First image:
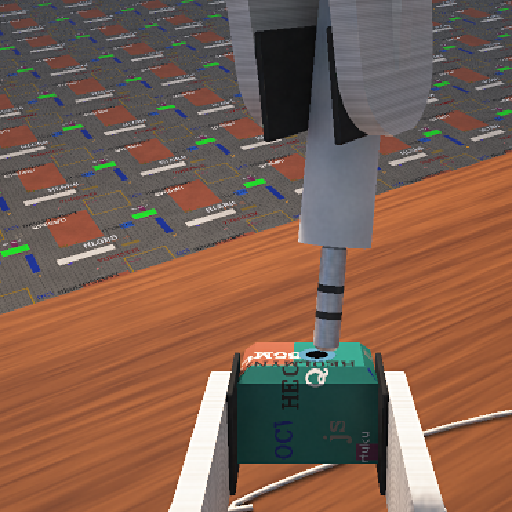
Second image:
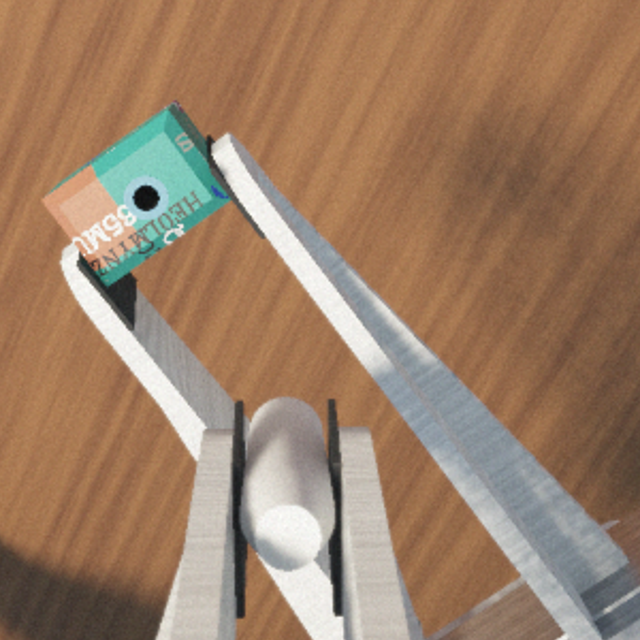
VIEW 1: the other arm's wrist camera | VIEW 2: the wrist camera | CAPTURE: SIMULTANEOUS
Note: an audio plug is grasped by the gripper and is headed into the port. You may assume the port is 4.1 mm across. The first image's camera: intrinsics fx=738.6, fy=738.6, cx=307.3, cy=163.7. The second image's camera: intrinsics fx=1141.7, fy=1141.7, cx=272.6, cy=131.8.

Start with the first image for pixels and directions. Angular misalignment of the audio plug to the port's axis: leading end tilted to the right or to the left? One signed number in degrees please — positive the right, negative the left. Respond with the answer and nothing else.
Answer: -5

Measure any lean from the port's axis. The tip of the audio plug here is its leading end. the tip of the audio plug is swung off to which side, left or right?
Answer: left

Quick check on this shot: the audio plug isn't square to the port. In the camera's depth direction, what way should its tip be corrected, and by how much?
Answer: Away from the camera, 8°

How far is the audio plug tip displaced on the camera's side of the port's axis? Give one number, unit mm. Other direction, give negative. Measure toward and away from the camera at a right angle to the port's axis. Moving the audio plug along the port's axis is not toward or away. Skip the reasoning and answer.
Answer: 35.8

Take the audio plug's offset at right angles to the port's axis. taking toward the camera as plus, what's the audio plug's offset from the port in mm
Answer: +35.8 mm
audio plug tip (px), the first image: (325, 349)
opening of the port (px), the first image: (317, 354)
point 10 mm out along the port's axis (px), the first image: (317, 301)
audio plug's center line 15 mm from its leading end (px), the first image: (335, 237)
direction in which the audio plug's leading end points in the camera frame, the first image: [-0.09, 1.00, -0.04]
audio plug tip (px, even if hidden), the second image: (285, 410)
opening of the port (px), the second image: (146, 198)
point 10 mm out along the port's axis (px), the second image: (138, 211)
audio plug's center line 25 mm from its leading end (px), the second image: (286, 455)
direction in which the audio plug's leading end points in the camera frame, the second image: [0.01, 0.02, 1.00]
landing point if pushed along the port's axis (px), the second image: (284, 377)
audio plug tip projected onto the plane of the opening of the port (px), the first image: (325, 446)

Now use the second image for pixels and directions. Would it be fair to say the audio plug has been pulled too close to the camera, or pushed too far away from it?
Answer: pushed
